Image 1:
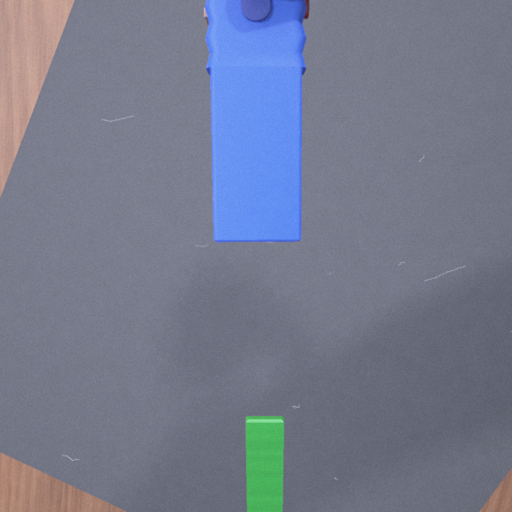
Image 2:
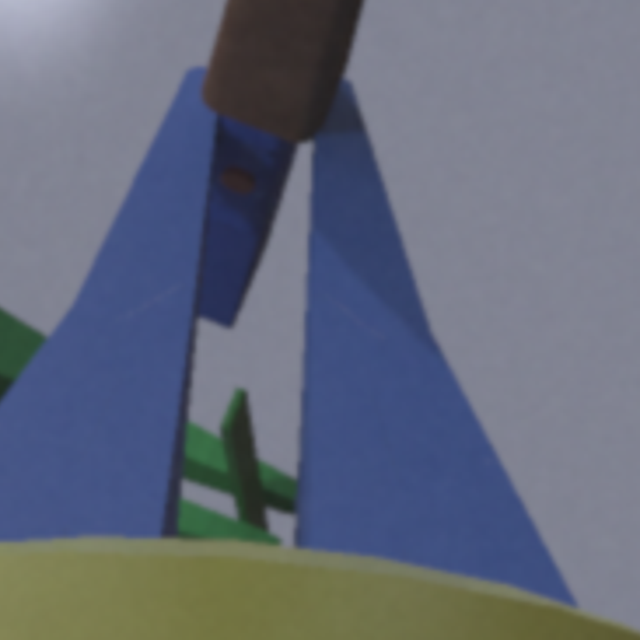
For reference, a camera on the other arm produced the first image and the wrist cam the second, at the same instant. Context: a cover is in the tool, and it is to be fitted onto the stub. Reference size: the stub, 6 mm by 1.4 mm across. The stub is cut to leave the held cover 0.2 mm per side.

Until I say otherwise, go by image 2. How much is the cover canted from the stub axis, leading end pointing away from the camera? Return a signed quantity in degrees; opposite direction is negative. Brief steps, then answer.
Leading end at (220, 276)
30 mm back along its center line: (261, 129)
If it were straight, that would be at (192, 108)
The difference has a component of 26.6 px towards the camera
At about 8.33 px/mm, that's 26.6 / 8.33 = 3.2 mm
Its tail end leans asin(3.2 / 30) = 6° that way, so its leading end points away from the camera
Final answer: +6

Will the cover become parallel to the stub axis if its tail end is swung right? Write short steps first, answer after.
Leading end at (220, 276)
30 mm back along its center line: (261, 129)
If it were straight, that would be at (192, 108)
The difference has a component of 63.5 px right
At about 10.56 px/mm, that's 63.5 / 10.56 = 6.0 mm
Its tail end leans asin(6.0 / 30) = 12° that way, so its leading end points left
Final answer: no

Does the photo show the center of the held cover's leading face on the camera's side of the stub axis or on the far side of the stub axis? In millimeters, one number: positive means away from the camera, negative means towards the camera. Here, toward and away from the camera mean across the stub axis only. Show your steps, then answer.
Image 2: leading end at (220, 276), stub at (233, 407)
Image 1: leading end at (257, 239), stub at (264, 417)
Let g be the gap along the axis, d the offset away from image 2's camera, and s the offset to the right in image 2
s ≈ 1.1 mm
In image 2 it looks 14.3 mm out along the axis: 0.47 g + 0.88 d - 0.01 s = 14.3
In image 1 it looks 23.8 mm out along the axis: 0.79 g - 0.3 d + 0.53 s = 23.8
Solving: g = 29.6 mm, d = 0.5 mm
Final answer: +0.5

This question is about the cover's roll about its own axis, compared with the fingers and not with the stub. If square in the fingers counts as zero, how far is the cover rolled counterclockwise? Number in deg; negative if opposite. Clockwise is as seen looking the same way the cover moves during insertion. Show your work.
Across its leading end, its midline runs from (190, 264) to (250, 288)
Square in the fingers, that would run from (188, 272) to (252, 280)
So it's rolled about 16° clockwise
Final answer: -16

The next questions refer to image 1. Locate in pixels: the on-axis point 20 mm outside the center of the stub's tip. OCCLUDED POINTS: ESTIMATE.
(264, 303)

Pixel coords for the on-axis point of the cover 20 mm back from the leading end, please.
(256, 88)

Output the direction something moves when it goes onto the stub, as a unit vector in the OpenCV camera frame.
[0.00, 0.93, 0.38]

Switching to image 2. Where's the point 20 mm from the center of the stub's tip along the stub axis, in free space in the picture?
(218, 326)

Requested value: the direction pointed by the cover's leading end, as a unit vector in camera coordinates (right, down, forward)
[-0.15, 0.61, 0.78]

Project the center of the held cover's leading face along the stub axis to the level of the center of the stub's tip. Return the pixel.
(241, 401)

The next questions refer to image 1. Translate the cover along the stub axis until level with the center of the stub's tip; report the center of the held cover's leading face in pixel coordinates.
(258, 414)
